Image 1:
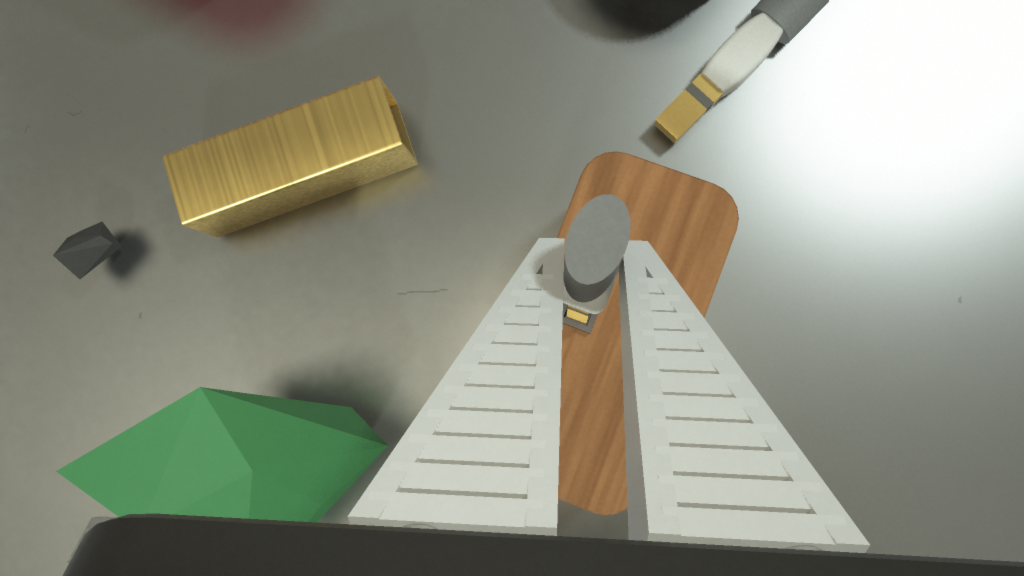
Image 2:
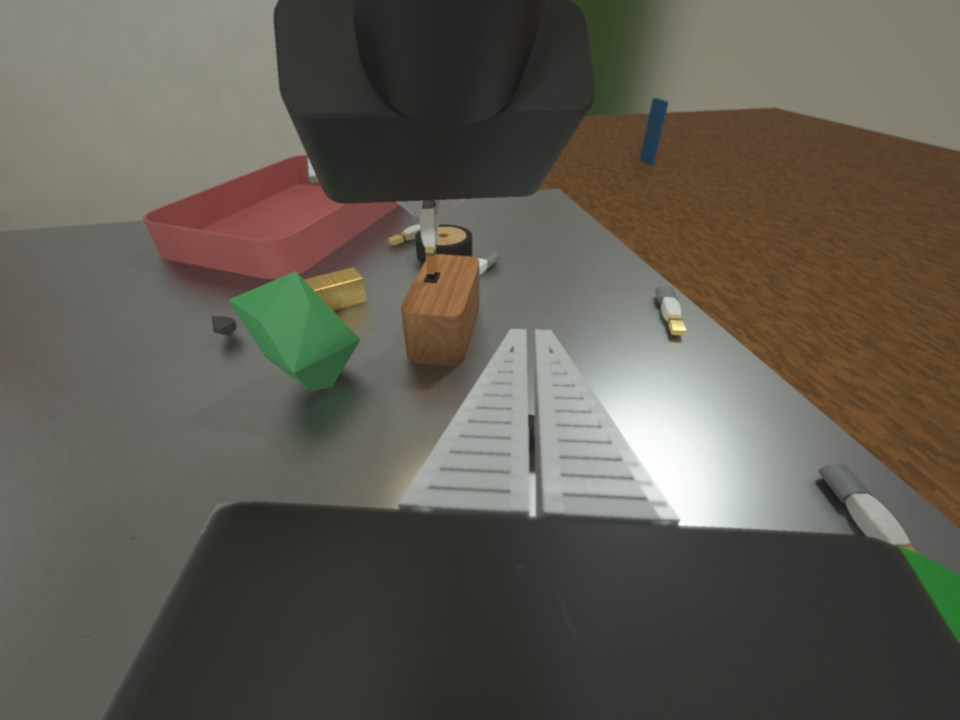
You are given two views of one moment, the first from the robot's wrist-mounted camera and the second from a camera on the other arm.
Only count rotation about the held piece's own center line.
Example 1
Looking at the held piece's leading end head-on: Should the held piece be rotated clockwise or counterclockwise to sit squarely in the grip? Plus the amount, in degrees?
19 deg clockwise
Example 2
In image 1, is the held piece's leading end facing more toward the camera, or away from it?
Away
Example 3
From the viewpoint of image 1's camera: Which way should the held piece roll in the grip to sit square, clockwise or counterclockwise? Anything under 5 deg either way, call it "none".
Counterclockwise
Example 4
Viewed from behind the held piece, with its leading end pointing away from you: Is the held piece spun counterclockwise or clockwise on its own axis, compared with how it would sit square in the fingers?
Clockwise
